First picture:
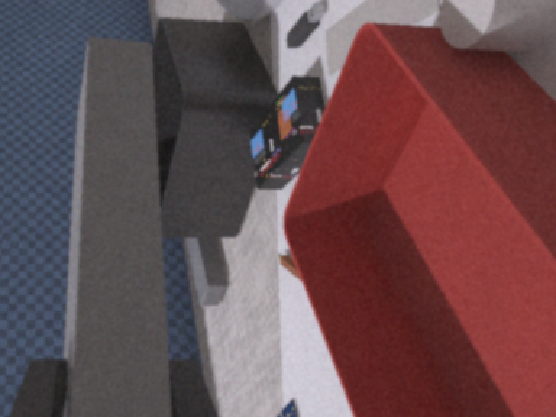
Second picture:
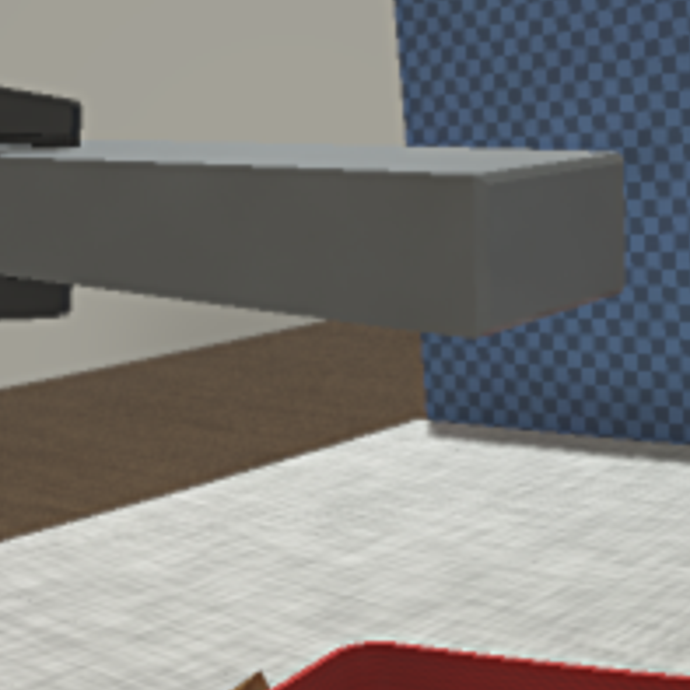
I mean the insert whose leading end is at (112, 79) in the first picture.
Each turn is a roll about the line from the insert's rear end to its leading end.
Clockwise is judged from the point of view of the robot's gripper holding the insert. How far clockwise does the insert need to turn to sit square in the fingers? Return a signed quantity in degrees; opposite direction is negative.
-8
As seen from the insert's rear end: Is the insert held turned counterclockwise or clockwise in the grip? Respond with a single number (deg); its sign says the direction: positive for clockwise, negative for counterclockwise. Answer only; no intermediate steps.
+8
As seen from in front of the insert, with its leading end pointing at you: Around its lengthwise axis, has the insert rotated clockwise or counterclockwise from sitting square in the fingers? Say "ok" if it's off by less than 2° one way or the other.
Counterclockwise
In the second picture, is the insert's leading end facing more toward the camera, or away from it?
Toward
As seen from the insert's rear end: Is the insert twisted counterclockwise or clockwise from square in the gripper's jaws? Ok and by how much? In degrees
8° clockwise
